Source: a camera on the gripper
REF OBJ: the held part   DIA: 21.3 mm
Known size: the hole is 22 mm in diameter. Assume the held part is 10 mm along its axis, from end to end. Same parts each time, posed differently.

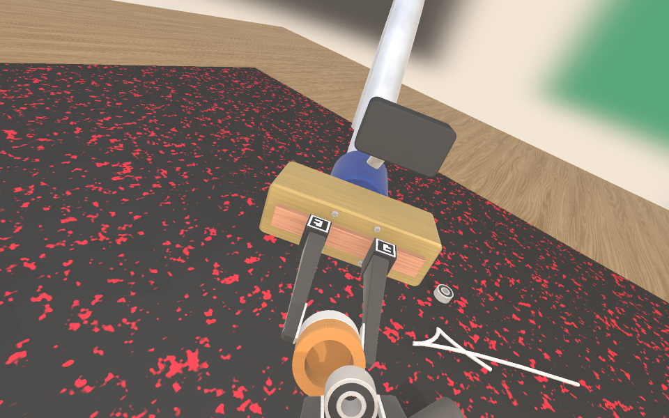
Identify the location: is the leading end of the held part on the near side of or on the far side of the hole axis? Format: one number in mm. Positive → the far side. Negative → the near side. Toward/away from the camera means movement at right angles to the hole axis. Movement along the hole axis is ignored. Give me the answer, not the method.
7.4
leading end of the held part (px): (350, 390)
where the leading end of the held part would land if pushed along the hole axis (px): (348, 378)

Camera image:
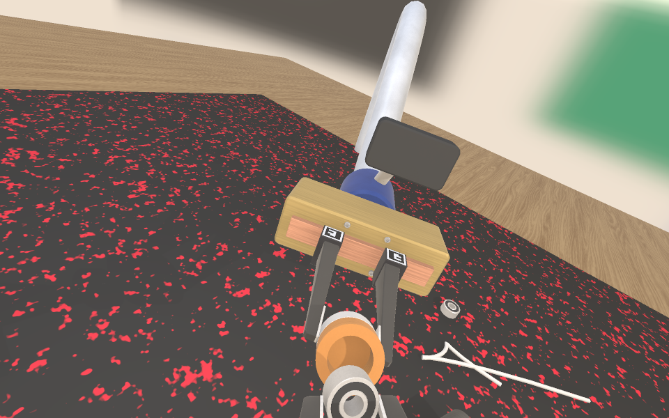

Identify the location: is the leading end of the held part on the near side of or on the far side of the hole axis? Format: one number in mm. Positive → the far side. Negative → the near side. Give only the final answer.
5.7
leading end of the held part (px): (347, 391)
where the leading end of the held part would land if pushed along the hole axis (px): (344, 373)

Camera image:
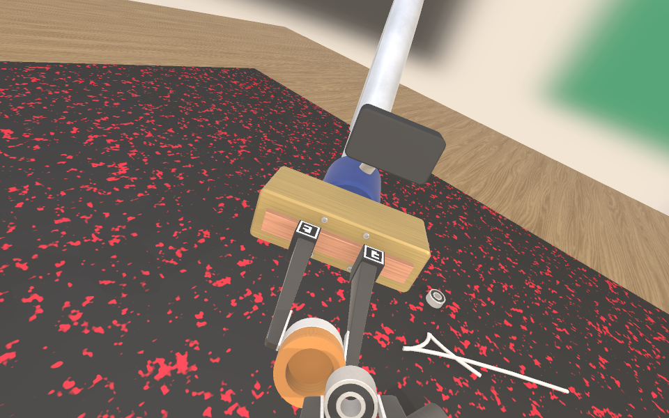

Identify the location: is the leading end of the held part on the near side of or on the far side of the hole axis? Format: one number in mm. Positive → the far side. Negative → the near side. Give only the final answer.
2.6
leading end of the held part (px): (350, 390)
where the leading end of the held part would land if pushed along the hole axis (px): (348, 376)

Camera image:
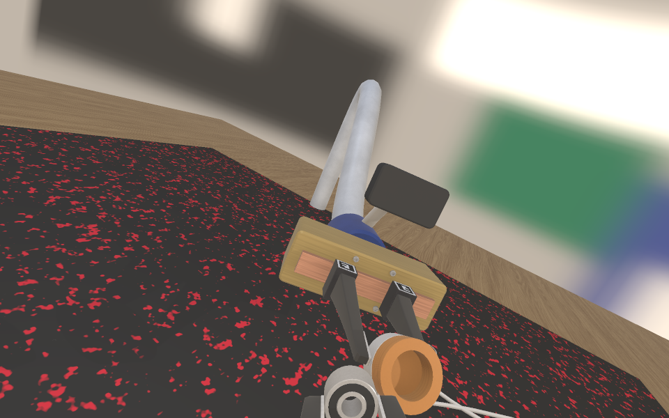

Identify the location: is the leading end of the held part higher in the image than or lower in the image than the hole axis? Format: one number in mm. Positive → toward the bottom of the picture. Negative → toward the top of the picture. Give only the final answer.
1.7
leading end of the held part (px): (349, 390)
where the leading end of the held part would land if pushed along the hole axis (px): (343, 384)
